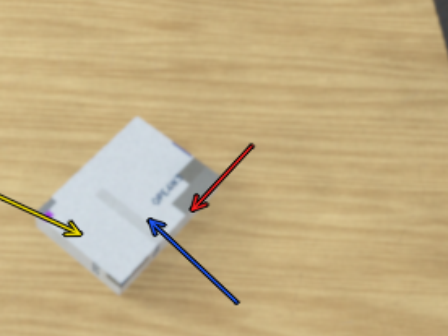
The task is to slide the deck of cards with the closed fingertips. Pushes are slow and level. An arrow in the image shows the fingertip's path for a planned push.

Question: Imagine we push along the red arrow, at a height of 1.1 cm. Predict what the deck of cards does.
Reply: It slides, and turns clockwise by about 20° (seen from above).
